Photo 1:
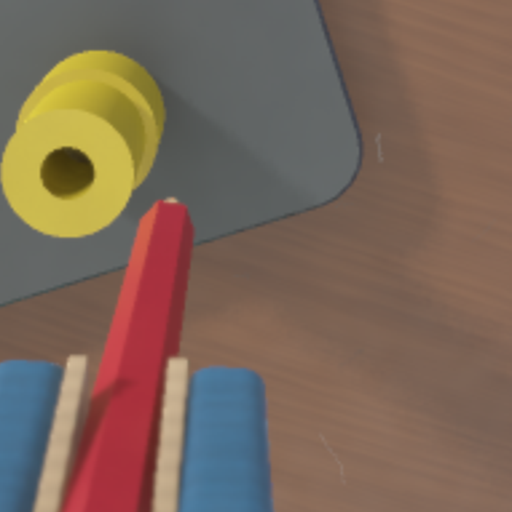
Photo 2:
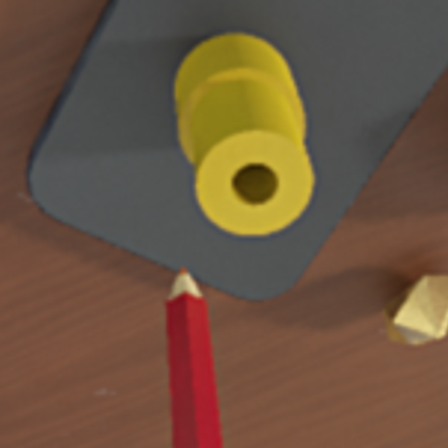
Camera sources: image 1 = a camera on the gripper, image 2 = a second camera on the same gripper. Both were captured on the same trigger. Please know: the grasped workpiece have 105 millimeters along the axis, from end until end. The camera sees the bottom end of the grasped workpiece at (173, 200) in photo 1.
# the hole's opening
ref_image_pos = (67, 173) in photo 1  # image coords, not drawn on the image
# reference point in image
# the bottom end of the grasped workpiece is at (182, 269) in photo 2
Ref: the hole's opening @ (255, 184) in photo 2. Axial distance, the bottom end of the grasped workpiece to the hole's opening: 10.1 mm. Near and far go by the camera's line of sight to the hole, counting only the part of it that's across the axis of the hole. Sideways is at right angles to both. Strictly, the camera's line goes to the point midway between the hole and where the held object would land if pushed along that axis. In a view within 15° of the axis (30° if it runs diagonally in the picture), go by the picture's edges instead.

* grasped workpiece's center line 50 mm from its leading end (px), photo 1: (145, 335)
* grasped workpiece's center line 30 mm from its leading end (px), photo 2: (192, 382)
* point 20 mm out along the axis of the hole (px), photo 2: (268, 244)
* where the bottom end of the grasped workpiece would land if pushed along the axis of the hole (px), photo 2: (180, 238)
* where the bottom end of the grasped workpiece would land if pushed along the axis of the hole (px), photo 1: (176, 181)

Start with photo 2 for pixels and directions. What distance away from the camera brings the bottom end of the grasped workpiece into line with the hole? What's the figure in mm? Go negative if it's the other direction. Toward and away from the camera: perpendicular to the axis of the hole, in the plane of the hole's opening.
-8.5

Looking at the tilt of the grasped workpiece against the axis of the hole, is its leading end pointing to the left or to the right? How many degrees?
0°

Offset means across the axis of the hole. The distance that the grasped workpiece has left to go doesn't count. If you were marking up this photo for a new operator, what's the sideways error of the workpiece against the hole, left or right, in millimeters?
Left, 14.2 mm

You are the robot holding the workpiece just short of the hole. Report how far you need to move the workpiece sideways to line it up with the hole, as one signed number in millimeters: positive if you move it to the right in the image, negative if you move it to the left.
+14.2 mm

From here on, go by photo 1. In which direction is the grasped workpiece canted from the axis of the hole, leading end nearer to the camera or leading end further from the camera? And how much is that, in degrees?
0°
